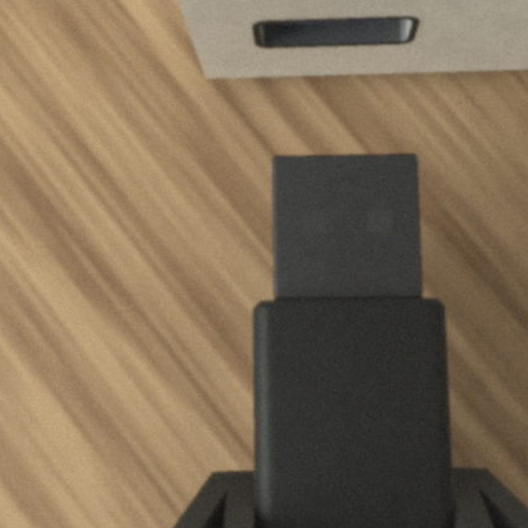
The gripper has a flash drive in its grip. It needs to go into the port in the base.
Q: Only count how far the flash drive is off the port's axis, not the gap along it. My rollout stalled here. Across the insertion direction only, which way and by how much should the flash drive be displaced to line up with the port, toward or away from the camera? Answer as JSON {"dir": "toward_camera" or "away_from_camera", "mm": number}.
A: {"dir": "toward_camera", "mm": 0.9}
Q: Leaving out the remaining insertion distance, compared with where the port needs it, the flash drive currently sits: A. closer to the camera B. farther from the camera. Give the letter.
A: B
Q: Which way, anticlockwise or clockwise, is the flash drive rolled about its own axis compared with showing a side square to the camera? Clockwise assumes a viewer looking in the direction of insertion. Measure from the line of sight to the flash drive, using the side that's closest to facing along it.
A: clockwise
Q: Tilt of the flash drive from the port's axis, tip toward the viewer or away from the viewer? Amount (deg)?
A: 0 degrees
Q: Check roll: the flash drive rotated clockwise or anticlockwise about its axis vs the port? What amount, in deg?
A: 2 degrees clockwise
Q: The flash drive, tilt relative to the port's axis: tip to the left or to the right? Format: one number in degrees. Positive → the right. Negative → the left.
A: 0
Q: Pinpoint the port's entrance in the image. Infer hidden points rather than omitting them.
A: (334, 32)
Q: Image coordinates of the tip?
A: (342, 160)
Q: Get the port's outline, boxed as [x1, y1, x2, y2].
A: [258, 18, 412, 45]
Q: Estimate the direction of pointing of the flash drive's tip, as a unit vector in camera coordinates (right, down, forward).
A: [-0.01, -0.99, 0.15]
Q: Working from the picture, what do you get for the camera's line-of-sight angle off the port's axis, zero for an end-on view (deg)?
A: 69
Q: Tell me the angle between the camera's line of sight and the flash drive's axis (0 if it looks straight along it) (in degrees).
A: 77
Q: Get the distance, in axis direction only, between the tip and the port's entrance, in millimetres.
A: 10.9
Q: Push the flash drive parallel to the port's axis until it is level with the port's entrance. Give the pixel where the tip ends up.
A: (339, 36)
